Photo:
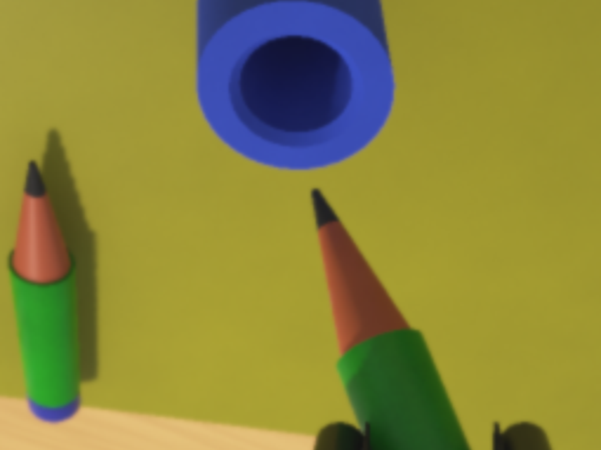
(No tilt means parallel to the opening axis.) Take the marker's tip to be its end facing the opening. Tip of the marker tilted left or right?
Left
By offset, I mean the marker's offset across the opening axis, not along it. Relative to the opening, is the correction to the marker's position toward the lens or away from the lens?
Toward the lens
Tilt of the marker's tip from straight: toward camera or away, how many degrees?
Toward, 13°
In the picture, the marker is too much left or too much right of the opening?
Too much right
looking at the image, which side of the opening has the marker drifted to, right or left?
right
